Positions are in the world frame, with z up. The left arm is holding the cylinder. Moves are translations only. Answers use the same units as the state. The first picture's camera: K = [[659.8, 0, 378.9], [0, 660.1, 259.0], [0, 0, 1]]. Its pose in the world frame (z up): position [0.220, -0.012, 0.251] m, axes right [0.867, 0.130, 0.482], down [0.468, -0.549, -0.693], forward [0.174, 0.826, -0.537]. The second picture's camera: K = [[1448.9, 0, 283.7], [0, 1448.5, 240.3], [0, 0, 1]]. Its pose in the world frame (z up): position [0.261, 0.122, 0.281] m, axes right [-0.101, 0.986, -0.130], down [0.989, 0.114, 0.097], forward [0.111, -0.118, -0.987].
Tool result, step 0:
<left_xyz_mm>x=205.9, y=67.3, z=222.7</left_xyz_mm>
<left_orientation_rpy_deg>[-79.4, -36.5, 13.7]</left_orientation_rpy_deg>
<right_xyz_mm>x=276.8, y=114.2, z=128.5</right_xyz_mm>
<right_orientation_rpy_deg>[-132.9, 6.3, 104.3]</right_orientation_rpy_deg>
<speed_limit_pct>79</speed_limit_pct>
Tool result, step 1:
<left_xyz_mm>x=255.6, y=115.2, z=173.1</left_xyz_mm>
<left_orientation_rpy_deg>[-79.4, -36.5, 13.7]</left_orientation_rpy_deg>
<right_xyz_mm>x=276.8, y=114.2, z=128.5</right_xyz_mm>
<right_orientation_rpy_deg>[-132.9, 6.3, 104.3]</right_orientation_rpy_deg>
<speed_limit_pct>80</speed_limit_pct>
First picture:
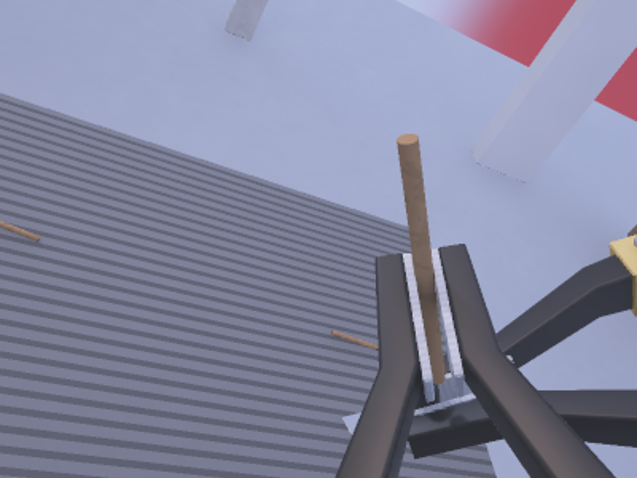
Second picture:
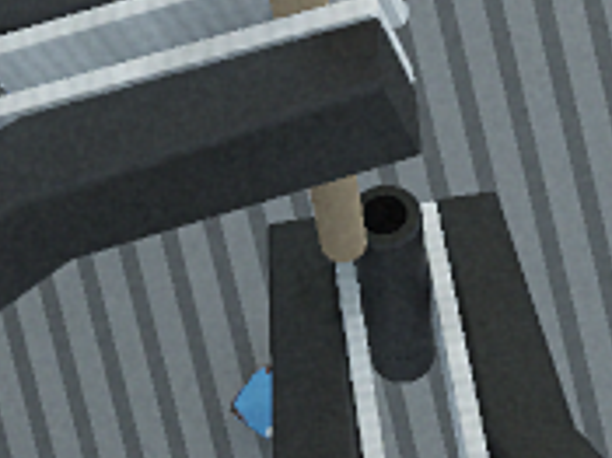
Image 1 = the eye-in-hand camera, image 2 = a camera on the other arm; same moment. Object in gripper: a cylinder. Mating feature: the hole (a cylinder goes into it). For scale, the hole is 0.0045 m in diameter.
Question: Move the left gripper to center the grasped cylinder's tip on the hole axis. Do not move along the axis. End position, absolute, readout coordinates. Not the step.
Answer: x=252.3, y=118.4, z=171.0
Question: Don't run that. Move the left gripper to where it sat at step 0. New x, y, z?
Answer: x=205.9, y=67.3, z=222.7
